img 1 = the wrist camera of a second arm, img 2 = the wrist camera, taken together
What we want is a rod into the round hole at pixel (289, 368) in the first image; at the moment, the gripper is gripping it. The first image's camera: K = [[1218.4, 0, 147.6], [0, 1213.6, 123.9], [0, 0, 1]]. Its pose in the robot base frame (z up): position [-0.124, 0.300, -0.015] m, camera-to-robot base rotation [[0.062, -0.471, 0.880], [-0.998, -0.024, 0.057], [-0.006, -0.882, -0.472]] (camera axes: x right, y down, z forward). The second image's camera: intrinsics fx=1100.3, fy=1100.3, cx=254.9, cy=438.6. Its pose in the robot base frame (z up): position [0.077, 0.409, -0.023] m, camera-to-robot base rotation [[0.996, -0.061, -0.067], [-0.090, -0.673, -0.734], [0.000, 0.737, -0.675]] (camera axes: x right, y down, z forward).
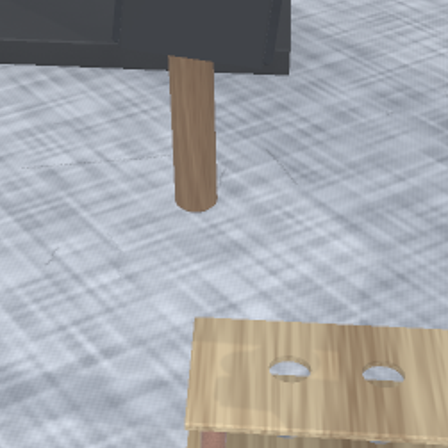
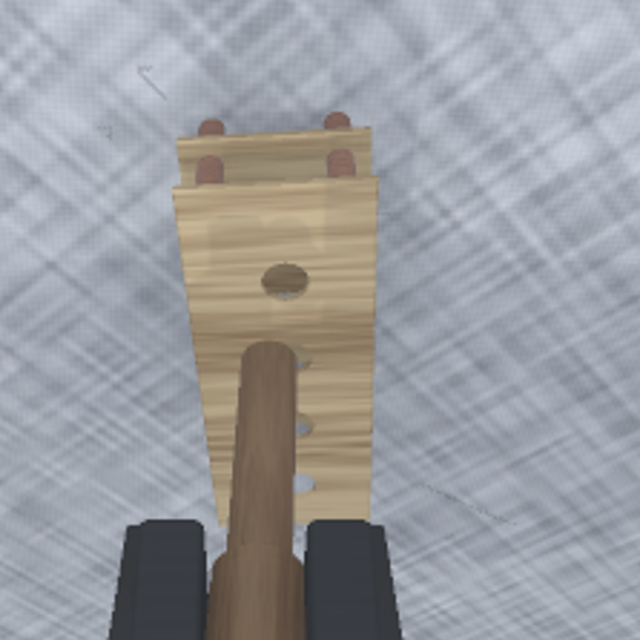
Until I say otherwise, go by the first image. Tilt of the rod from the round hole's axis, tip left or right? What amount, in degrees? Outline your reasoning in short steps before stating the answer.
Tip at (196, 203)
20 mm back along its center line: (192, 110)
If it were straight, that would be at (197, 108)
The difference has a component of 4.8 px left
At about 5.6 px/mm, that's 4.8 / 5.6 = 0.9 mm
Its tail end leans asin(0.9 / 20) = 3° that way, so its tip points right
=> 3° right
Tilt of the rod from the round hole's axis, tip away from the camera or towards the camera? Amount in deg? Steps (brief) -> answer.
If it were straight, the rod would be seen about 58° from end-on
It's seen about 56° from end-on
Its tail end leans 58 - 56 = 2° towards the camera, so its tip points away from the camera
=> 2° away
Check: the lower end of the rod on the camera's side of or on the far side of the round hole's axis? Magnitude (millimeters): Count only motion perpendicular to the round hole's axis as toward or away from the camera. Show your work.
The first image: tip at (196, 203), round hole at (289, 368)
The second image: tip at (269, 358), round hole at (285, 282)
Let g be the gap along the axis, d the offset away from the first image's camera, and s the offset to the right in the first image
s ≈ -19.3 mm
In the first image it looks 28.8 mm out along the axis: 0.77 g + 0.63 d + 0.03 s = 28.8
In the second image it looks -2.5 mm across the axis (right is positive): 1.0 d + 0.02 s = -2.5
Solving: g = 39.9 mm, d = -2.1 mm
=> 2.1 mm to the camera's side
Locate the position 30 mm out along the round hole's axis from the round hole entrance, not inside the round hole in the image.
(297, 245)
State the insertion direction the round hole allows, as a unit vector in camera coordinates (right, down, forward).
[0.01, 0.88, 0.47]
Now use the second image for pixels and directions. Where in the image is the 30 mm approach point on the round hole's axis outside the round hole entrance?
(288, 403)
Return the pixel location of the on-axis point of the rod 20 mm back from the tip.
(264, 461)
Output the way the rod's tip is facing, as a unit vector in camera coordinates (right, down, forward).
[0.04, -0.71, 0.70]
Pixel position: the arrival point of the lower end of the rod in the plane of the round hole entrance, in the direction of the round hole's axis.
(267, 191)
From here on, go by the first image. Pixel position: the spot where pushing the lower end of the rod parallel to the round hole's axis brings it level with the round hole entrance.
(193, 370)
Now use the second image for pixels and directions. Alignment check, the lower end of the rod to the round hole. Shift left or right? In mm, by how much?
2.7 mm right
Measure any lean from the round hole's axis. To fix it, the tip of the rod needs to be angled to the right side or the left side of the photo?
It needs to be angled to the left side.
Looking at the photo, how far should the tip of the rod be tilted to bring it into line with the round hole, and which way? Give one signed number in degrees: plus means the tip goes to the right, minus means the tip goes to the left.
-2°
